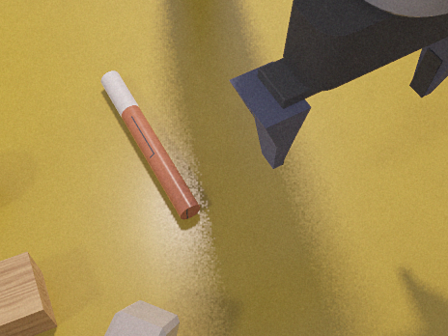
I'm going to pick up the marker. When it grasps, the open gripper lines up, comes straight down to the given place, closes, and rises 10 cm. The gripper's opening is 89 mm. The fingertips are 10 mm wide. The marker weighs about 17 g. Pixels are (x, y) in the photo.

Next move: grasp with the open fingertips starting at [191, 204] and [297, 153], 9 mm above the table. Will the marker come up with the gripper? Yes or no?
No
